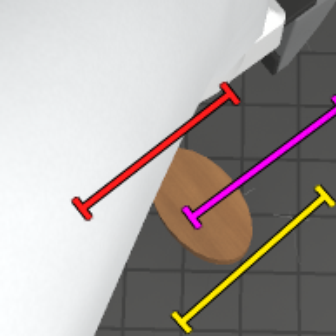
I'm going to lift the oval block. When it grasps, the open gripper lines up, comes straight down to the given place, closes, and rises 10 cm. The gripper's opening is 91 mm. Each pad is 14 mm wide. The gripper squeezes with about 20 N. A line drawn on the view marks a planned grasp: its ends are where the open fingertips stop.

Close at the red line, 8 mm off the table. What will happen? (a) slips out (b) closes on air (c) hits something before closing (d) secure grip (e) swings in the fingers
a
